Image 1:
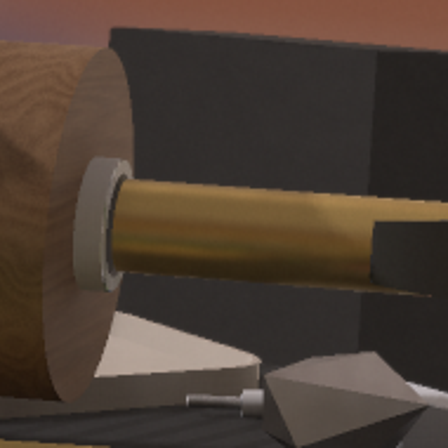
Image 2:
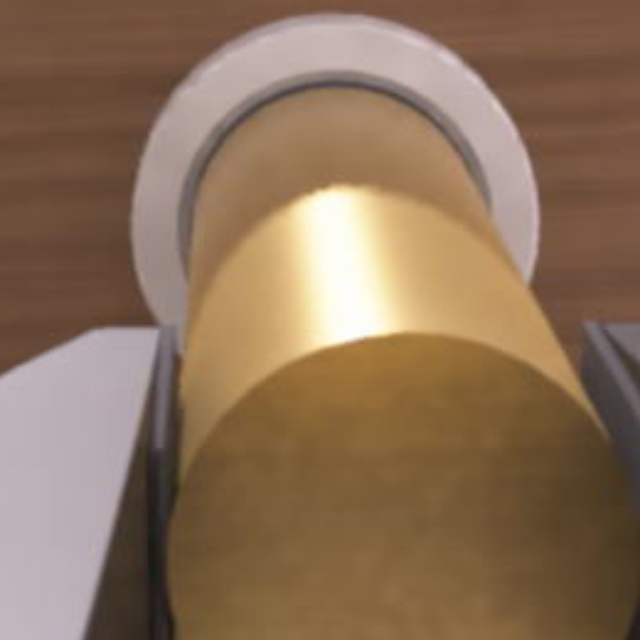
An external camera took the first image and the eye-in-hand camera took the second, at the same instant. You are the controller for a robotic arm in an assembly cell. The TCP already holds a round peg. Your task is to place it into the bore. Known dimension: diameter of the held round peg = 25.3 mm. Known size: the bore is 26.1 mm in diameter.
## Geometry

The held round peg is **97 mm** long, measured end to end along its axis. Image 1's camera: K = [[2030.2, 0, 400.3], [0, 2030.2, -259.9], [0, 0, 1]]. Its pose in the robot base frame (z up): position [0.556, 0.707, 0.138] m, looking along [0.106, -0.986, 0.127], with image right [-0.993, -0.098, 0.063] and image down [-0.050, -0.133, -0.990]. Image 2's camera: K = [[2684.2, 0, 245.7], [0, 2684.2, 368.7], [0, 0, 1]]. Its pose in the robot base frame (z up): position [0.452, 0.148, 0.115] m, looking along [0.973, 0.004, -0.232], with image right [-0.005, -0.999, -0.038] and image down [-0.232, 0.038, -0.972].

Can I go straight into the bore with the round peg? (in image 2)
Yes. It's lined up and straight, so push it straight in.
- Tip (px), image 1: (123, 225)
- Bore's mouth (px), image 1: (118, 225)
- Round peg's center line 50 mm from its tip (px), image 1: (300, 238)
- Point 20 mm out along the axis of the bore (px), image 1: (189, 230)
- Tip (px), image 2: (335, 230)
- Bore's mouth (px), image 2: (335, 228)
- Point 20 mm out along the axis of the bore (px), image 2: (344, 272)
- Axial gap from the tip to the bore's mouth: 1 mm
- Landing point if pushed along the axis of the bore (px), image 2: (335, 227)
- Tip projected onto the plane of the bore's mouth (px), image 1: (118, 224)
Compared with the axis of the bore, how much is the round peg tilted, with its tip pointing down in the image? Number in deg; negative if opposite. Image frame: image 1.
0
